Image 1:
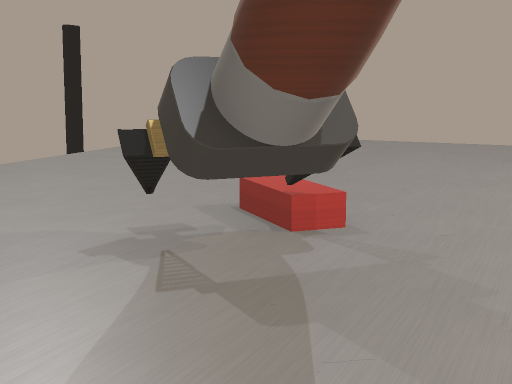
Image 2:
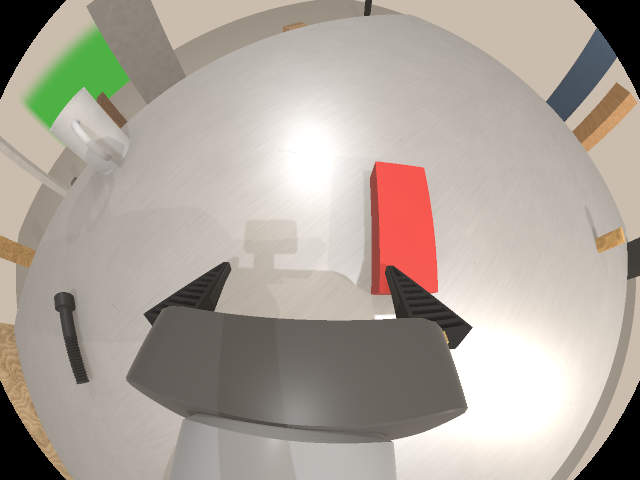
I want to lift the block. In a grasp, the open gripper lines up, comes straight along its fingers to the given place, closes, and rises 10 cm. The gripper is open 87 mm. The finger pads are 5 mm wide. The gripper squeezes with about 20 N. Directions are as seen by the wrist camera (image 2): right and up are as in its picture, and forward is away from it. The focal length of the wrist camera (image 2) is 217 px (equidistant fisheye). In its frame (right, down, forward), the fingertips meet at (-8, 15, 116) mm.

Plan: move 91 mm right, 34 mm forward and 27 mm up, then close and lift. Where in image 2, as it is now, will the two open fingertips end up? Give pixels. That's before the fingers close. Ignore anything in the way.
(376, 222) and (473, 226)

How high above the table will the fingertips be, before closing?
4 mm

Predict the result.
A finger hits the block on the way in.
